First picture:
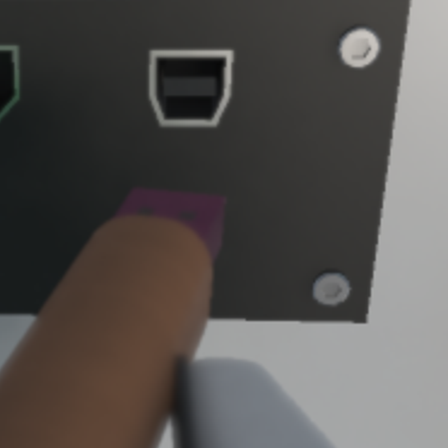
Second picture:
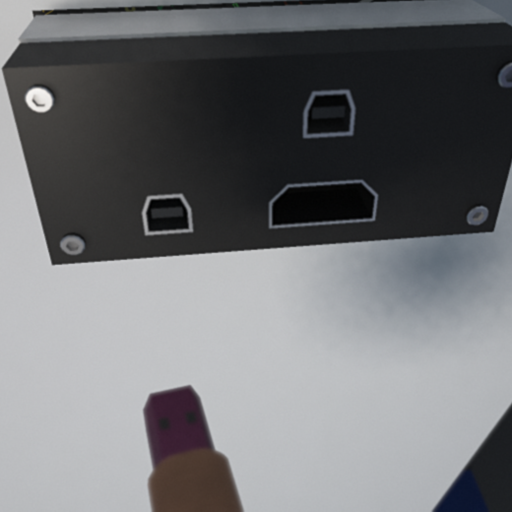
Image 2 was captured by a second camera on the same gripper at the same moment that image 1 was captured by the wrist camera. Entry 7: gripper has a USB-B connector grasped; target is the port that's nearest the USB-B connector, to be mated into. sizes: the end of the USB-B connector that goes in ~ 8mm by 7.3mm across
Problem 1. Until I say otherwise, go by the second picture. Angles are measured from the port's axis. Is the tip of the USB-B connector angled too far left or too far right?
Too far left
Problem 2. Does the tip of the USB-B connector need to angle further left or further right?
Further right
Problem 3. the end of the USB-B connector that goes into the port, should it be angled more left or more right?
right
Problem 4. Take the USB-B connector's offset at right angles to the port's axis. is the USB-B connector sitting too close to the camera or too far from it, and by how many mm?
too far from the camera, 0.9 mm
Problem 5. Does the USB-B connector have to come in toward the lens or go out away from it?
in
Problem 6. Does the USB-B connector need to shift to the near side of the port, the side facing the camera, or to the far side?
near
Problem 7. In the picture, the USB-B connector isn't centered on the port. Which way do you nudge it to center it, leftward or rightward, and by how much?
Leftward, 1.0 mm
